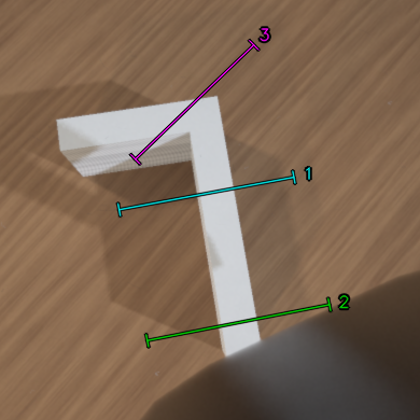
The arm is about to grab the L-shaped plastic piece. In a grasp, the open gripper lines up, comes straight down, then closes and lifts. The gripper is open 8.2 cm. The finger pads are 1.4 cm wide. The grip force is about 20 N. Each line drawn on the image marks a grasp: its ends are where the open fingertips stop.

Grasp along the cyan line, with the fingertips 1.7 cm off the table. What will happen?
It's held firmly, and lifts cleanly.
